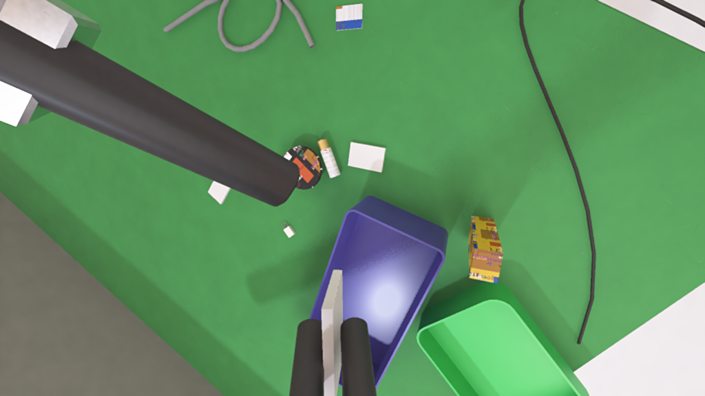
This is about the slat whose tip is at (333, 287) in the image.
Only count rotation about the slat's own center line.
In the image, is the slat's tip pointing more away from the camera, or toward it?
toward
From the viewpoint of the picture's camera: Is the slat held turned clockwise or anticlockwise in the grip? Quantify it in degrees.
9 deg clockwise
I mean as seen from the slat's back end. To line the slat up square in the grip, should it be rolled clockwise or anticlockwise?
clockwise
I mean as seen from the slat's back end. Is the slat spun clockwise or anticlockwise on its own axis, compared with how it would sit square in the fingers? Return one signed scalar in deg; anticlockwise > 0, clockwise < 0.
9
